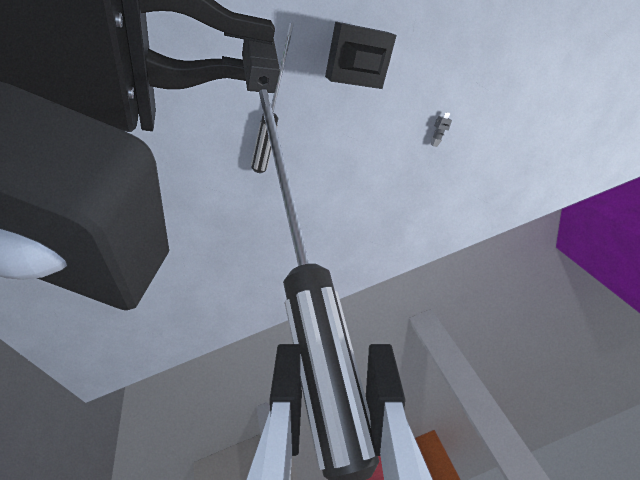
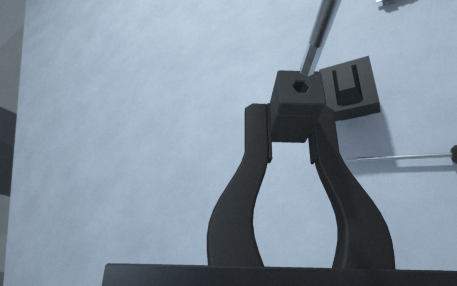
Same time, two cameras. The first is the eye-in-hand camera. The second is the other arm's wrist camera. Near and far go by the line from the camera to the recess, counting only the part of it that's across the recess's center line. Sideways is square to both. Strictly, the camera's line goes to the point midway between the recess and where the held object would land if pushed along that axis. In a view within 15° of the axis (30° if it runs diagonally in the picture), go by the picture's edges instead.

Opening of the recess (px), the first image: [263, 80]
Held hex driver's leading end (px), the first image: [263, 92]
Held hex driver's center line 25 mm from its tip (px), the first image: [273, 137]
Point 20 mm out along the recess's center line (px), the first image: [269, 115]
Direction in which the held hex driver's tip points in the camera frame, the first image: [-0.23, -0.89, 0.39]
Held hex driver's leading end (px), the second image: [306, 72]
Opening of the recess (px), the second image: [301, 86]
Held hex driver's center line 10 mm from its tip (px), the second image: [316, 42]
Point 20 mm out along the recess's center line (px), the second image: [321, 31]
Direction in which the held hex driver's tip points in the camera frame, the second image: [-0.02, 0.51, 0.86]
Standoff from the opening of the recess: 7.4 mm
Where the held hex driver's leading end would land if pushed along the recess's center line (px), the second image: [299, 89]
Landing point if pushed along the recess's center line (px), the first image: [261, 79]
